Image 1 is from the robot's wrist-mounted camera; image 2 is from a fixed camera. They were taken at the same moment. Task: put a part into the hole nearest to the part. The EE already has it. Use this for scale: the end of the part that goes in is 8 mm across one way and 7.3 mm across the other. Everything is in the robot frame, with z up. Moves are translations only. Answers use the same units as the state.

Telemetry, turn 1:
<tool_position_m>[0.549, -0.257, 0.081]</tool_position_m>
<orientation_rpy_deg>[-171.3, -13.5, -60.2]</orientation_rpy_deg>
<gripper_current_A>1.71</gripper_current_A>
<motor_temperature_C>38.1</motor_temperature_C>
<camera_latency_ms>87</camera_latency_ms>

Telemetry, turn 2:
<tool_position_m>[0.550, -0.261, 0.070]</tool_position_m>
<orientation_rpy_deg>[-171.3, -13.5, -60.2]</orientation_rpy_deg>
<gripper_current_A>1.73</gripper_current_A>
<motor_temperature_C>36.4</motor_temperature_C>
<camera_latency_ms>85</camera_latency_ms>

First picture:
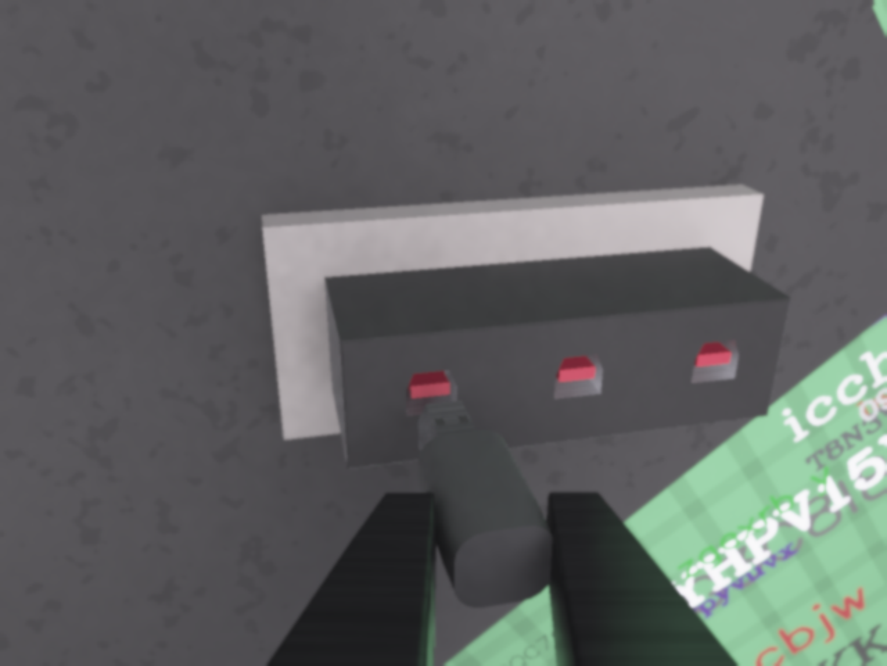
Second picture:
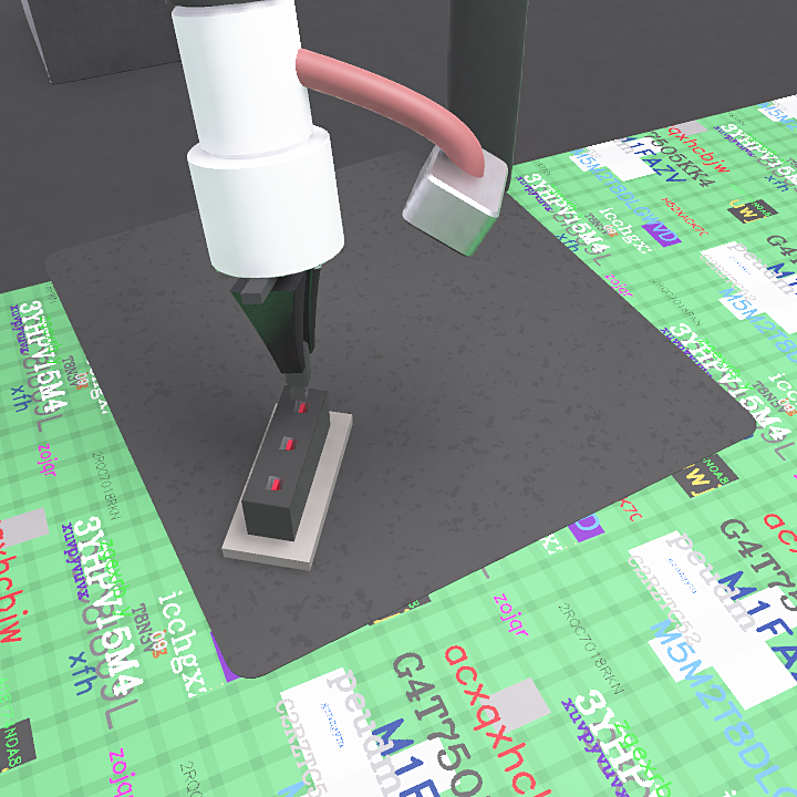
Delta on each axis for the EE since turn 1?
[0.001, -0.004, -0.011]

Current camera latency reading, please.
85 ms

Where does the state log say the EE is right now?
[0.550, -0.261, 0.070]

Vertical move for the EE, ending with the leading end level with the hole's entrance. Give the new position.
[0.550, -0.261, 0.061]
